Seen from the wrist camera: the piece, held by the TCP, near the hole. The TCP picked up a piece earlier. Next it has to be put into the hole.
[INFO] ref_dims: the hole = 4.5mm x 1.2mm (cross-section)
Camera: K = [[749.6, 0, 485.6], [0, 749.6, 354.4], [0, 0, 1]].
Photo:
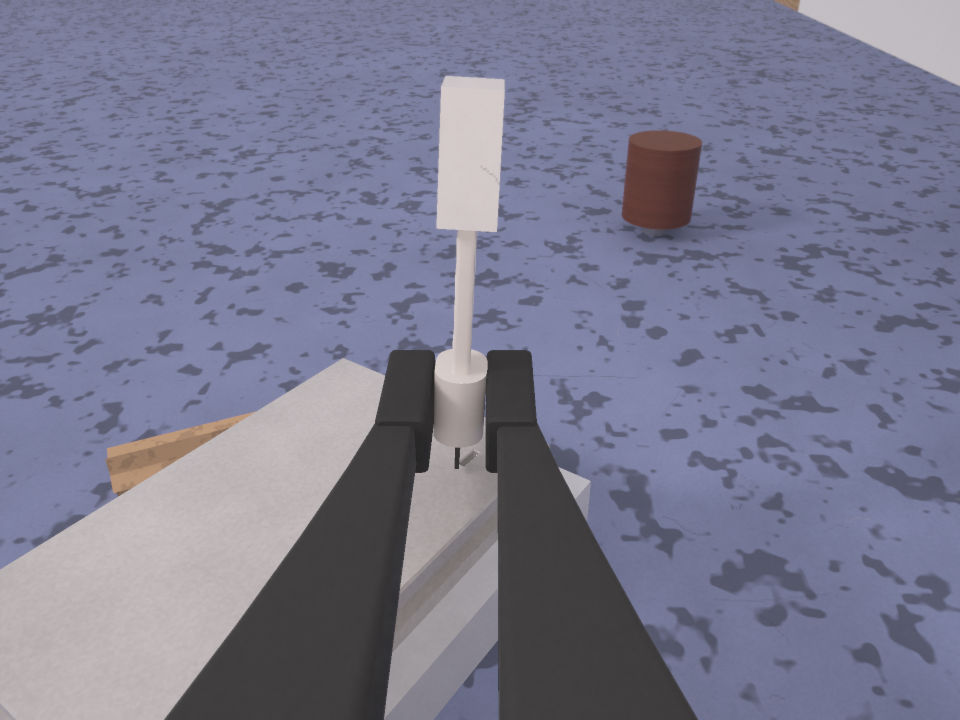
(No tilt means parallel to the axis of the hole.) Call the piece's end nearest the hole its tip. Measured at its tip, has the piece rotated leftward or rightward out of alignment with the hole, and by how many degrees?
Leftward, 3°
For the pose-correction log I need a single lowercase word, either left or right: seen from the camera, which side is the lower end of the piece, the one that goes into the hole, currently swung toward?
left
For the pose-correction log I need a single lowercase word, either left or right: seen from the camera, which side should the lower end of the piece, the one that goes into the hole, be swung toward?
right
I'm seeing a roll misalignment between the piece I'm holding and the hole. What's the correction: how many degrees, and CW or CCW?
34° CW
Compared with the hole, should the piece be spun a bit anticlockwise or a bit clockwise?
clockwise
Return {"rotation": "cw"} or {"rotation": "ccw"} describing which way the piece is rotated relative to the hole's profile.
{"rotation": "ccw"}
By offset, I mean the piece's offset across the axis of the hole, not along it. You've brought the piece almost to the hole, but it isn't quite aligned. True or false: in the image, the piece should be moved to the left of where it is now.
False
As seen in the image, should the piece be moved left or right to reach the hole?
Right
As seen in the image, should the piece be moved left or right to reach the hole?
Right
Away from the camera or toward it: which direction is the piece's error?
Toward the camera.
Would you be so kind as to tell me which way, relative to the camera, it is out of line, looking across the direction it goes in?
Toward the camera
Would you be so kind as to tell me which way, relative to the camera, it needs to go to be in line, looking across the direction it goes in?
Away from the camera
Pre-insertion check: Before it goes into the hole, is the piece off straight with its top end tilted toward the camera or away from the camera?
Its top end is tilted 2° away from the camera.
